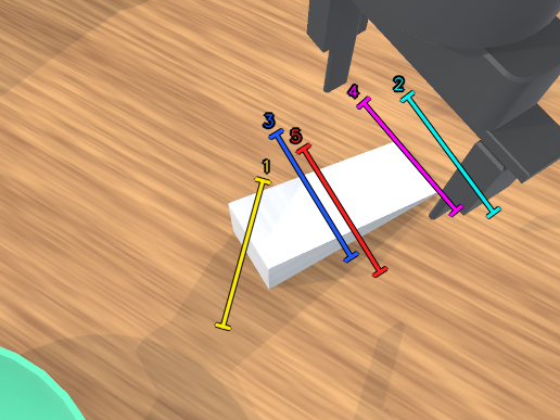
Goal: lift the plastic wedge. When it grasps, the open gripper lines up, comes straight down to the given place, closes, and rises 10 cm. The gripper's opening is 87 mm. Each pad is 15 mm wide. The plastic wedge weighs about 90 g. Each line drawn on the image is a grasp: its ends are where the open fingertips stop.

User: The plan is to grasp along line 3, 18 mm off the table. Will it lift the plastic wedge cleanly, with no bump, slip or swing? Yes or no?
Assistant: Yes
